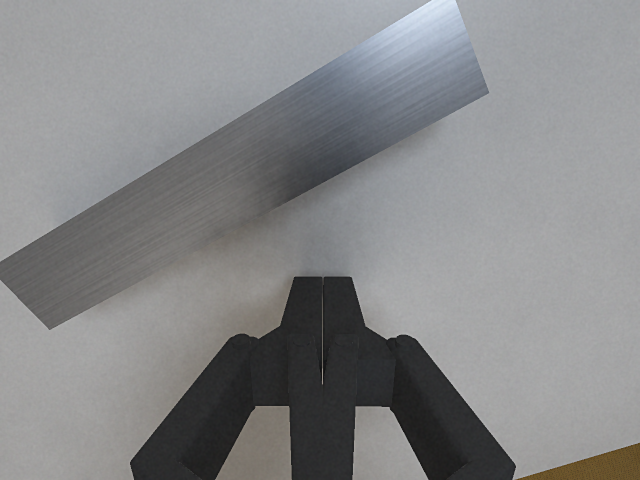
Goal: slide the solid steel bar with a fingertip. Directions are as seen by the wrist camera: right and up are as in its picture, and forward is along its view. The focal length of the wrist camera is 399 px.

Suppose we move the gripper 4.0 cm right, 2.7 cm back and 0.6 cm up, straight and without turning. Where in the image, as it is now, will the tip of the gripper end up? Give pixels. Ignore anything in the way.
(468, 286)

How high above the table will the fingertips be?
2.9 cm

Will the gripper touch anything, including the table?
No
